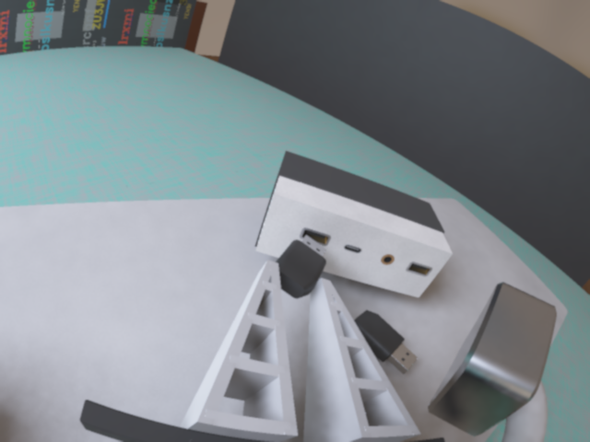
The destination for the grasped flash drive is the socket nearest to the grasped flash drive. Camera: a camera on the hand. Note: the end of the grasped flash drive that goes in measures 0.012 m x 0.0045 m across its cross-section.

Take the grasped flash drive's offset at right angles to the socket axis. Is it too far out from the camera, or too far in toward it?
Too far out from the camera, 0.9 mm.
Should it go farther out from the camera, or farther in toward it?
Farther in toward the camera, 0.9 mm.
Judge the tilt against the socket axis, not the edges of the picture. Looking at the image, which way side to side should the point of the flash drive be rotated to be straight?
Left
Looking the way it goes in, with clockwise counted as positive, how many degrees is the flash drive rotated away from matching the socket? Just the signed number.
+11
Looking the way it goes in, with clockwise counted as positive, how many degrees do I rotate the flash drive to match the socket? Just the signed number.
-11
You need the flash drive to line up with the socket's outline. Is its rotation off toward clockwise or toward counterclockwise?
It's off toward clockwise.
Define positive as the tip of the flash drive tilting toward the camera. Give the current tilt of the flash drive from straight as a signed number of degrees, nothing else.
-13
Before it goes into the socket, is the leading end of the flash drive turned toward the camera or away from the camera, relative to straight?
away
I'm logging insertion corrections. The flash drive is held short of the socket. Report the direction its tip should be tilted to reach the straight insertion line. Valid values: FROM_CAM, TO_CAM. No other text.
TO_CAM
